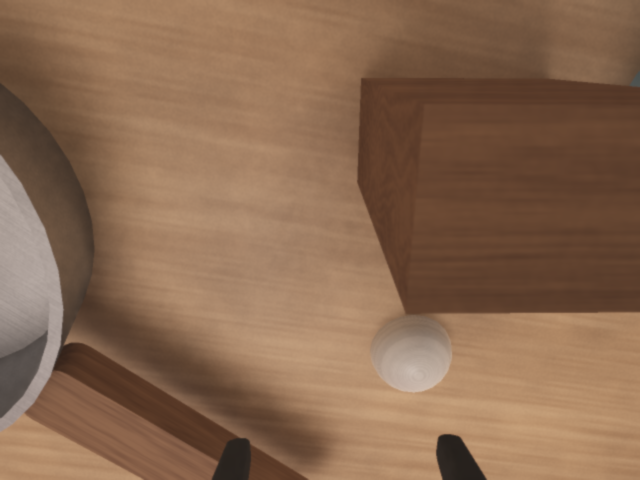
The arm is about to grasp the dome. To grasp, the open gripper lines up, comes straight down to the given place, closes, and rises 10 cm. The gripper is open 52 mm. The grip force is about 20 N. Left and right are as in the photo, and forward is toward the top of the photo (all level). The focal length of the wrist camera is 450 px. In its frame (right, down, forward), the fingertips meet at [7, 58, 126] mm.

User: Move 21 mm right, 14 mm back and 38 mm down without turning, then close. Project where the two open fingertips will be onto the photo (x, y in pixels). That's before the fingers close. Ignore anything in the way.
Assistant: [322, 394] and [463, 392]

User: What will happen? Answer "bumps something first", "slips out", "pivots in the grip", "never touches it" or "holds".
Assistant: slips out

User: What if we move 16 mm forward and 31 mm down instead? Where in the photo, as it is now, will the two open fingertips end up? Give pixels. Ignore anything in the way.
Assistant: [259, 337] and [417, 335]

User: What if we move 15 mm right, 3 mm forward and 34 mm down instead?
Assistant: [304, 363] and [453, 360]
